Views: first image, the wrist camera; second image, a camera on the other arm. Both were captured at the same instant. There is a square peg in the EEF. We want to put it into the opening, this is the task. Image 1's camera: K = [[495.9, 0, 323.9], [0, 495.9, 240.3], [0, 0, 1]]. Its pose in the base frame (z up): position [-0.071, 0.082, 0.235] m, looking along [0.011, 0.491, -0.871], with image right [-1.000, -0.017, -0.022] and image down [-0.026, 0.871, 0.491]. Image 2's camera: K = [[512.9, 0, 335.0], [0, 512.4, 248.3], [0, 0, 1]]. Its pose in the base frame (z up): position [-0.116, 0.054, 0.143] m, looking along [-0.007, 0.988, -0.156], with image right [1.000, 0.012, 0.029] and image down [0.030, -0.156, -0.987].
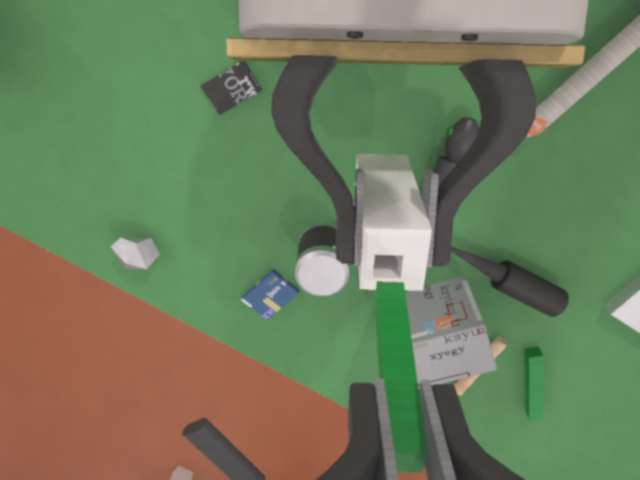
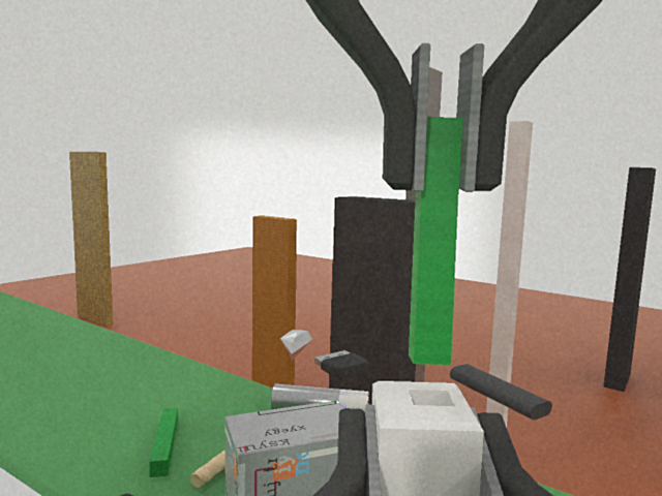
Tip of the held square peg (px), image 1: (388, 291)
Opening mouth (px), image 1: (387, 267)
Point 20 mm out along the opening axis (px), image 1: (393, 302)
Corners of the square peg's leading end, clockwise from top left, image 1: (376, 281), (404, 281), (401, 301), (374, 300)
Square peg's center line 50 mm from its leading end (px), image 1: (401, 422)
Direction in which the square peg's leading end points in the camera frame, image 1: [0.04, -0.60, 0.80]
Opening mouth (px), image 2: (431, 396)
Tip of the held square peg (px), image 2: (429, 360)
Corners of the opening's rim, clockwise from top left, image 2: (408, 388), (446, 389), (455, 405), (413, 404)
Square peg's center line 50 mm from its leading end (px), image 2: (437, 165)
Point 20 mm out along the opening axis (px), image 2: (435, 318)
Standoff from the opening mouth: 8 mm
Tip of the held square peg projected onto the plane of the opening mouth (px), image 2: (427, 389)
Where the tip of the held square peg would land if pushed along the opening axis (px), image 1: (386, 278)

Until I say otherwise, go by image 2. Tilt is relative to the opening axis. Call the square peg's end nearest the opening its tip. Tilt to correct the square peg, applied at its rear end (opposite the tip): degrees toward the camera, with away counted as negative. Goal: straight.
6°

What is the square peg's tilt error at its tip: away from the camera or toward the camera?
The tip is off by 6° toward the camera.

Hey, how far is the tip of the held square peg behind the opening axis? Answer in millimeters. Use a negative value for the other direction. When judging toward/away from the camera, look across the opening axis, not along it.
5

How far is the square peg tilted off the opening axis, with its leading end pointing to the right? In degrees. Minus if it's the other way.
0

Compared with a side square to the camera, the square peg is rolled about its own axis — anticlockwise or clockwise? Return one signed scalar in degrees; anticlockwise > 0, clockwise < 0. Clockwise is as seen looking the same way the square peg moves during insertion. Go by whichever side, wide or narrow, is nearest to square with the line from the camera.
10

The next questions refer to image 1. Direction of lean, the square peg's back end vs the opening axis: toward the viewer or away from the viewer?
Away

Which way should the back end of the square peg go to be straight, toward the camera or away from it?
Toward the camera, by 6°.
